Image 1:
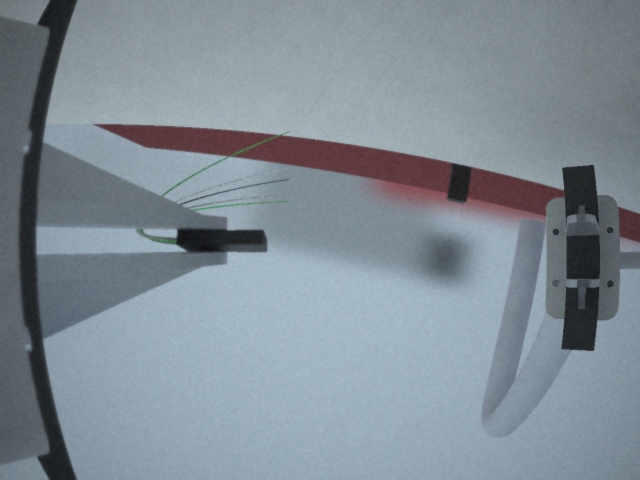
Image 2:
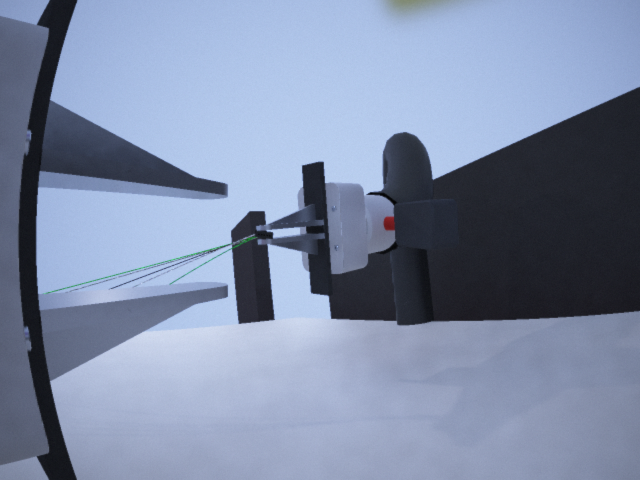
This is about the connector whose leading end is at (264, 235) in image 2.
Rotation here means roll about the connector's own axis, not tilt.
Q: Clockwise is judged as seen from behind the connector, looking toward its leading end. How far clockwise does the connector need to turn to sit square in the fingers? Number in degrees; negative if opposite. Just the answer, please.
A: 12

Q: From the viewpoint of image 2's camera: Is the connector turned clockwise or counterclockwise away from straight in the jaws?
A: Clockwise

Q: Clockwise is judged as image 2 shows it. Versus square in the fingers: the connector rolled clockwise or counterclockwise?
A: Clockwise
